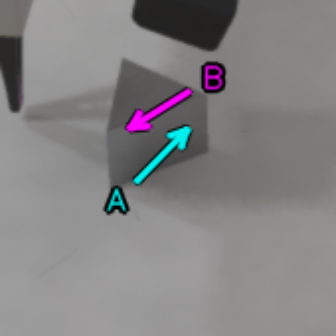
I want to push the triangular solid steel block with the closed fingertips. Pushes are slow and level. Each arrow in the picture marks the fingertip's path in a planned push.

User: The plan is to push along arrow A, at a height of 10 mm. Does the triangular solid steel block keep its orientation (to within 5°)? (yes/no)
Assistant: no
